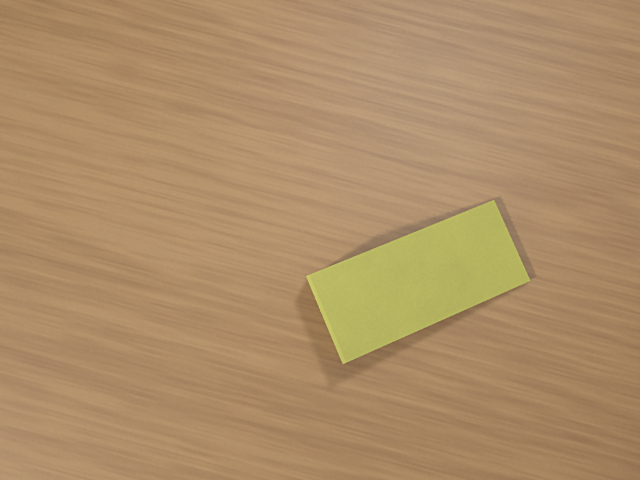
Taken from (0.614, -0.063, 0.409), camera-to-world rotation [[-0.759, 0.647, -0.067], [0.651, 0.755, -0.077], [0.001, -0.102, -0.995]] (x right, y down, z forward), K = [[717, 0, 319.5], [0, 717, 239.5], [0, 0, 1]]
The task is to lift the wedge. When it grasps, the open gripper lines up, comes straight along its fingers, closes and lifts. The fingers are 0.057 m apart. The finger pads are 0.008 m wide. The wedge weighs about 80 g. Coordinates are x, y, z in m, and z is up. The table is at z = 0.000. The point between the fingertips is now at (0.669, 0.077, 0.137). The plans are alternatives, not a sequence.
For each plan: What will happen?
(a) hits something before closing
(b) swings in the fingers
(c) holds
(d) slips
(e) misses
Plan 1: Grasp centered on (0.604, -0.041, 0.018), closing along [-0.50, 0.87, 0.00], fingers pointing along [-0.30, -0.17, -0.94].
d
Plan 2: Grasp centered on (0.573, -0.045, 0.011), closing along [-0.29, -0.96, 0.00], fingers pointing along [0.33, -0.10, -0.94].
c
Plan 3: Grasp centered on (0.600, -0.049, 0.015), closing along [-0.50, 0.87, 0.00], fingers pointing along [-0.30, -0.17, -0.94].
a
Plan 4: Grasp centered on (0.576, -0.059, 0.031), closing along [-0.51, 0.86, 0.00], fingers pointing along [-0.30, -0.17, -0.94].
e
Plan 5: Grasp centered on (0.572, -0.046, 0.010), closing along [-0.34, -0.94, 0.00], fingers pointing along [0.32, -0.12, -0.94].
c
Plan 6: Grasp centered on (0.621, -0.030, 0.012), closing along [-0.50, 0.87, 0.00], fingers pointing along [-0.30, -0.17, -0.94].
d
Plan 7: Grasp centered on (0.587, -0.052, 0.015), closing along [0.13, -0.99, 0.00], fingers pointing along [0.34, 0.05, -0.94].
a
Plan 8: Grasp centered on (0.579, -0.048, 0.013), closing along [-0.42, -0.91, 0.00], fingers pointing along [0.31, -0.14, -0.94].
c
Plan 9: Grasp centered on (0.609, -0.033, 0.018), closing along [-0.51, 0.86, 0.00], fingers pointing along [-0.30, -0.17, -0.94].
d
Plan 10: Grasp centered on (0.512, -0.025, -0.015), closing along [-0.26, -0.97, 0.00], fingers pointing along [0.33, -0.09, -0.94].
a
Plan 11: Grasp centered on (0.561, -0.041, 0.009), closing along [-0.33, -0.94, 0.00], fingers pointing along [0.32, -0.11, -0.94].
c
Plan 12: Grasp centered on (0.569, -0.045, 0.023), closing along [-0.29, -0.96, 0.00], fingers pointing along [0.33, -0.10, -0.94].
e
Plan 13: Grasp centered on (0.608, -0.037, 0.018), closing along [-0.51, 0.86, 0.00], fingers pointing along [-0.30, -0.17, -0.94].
d
